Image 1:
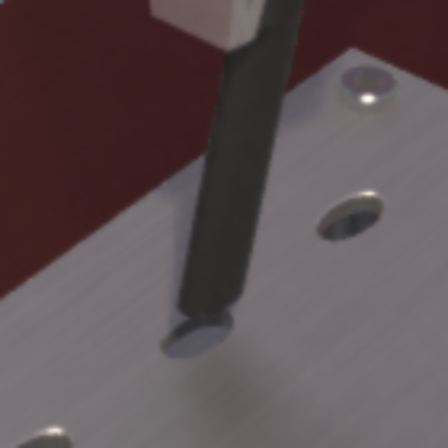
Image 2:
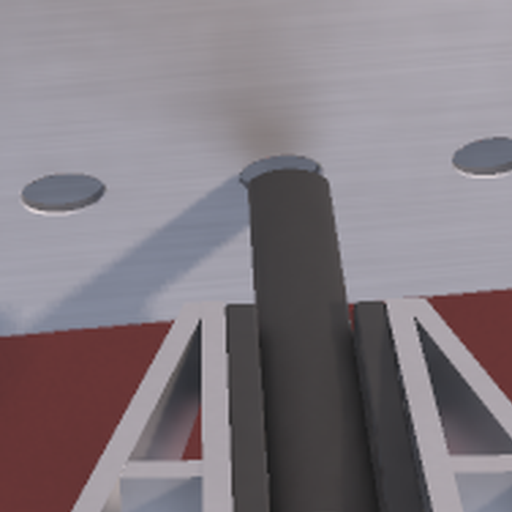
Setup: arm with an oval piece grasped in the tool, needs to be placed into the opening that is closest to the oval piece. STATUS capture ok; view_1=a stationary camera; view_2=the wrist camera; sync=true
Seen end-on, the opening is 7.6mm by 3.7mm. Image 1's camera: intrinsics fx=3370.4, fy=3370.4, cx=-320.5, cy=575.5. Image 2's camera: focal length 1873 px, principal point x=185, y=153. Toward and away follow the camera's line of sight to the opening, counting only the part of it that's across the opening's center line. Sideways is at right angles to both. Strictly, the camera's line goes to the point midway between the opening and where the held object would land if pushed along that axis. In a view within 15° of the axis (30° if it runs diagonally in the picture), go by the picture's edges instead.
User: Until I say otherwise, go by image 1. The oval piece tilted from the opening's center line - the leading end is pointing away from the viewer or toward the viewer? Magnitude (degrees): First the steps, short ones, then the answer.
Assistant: If it were straight, the oval piece would be seen about 52° from end-on
It's seen about 59° from end-on
Its rear end leans 59 - 52 = 7° away from the viewer, so its leading end points toward the viewer
So: Toward, 7°
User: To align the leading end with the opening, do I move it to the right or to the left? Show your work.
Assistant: Leading end at x=210, y=299, opening at x=198, y=332
Gap along the axis ≈ 3.6 mm
Pushed straight in, it lands at x=206, y=336
Its miss has a component of 8.8 px to the right
Scale that way ≈ 13.04 px/mm
Offset = 8.8 / 13.04 = 0.7 mm
So: Left
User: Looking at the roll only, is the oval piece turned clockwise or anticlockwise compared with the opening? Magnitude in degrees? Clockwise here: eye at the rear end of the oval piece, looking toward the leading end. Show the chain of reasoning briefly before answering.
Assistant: Across its leading end, its midline runs from x=192, y=290 to x=228, y=309
Matched to the opening, that would run from x=192, y=290 to x=228, y=309
So it's rolled about 0°
So: 0°
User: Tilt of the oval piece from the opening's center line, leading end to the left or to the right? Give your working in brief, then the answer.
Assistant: Leading end at x=210, y=299
20 mm back along its center line: x=256, y=69
If it were straight, that would be at x=229, y=82
The difference has a component of 25.5 px to the right
At about 13.87 px/mm, that's 25.5 / 13.87 = 1.8 mm
Its rear end leans asin(1.8 / 20) = 5° that way, so its leading end points to the left
So: Left
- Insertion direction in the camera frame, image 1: [0.03, 0.73, 0.68]
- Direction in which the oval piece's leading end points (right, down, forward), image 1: [-0.08, 0.80, 0.60]
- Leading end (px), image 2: x=288, y=185
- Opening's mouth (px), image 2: x=280, y=175
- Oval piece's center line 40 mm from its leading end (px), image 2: x=315, y=437
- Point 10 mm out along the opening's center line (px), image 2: x=302, y=226
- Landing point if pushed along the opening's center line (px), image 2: x=280, y=167
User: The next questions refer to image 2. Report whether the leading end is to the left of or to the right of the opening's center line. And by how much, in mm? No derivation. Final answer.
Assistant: Right, 0.3 mm
